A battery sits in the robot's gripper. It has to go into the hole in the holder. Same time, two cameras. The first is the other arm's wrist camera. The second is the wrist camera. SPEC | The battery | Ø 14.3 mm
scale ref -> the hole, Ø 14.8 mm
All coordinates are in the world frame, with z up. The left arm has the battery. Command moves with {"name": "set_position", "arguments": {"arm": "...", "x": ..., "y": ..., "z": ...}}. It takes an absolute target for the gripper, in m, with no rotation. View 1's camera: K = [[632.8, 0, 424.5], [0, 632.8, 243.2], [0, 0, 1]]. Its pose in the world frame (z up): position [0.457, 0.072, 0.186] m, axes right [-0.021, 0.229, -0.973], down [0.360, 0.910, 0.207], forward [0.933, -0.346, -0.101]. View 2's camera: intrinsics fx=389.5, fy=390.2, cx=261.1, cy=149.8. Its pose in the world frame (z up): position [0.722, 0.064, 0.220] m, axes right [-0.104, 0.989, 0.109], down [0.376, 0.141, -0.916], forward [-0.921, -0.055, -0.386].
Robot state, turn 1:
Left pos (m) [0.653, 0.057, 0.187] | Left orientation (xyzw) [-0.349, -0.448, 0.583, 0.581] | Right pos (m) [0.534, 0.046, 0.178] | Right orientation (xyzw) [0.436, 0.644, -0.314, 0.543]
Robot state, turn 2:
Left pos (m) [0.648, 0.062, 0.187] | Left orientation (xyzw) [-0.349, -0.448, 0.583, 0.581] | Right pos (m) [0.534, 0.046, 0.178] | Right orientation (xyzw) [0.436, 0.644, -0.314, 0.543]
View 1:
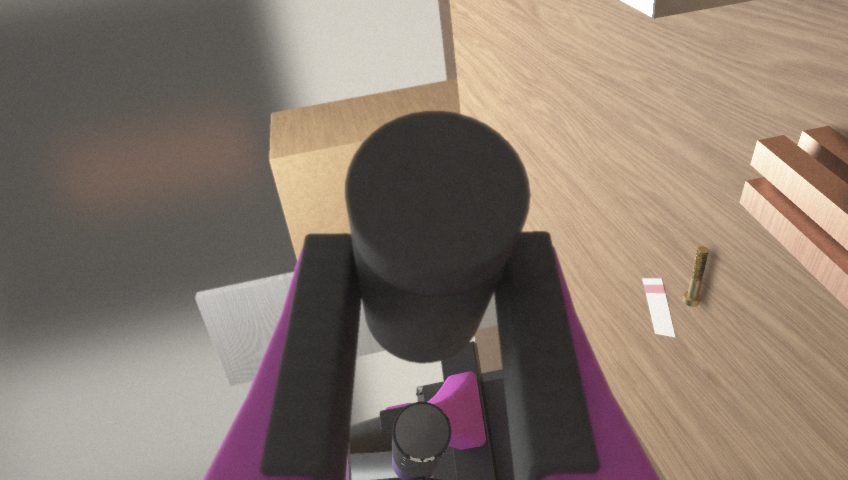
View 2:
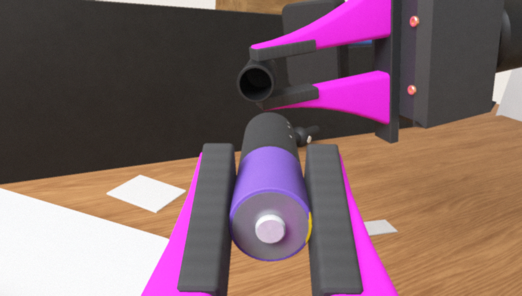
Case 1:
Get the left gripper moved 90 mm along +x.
{"name": "set_position", "arguments": {"arm": "left", "x": 0.738, "y": 0.062, "z": 0.187}}

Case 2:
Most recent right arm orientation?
[0.436, 0.644, -0.314, 0.543]

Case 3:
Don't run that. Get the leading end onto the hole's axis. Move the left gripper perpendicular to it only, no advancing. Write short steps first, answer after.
Now at [0.648, 0.062, 0.187]
Move by [0.000, -0.010, 0.000]
x: 0.648 + 0.000 = 0.648
y: 0.062 - 0.010 = 0.052
z: 0.187 + 0.000 = 0.187
Answer: {"name": "set_position", "arguments": {"arm": "left", "x": 0.648, "y": 0.052, "z": 0.187}}
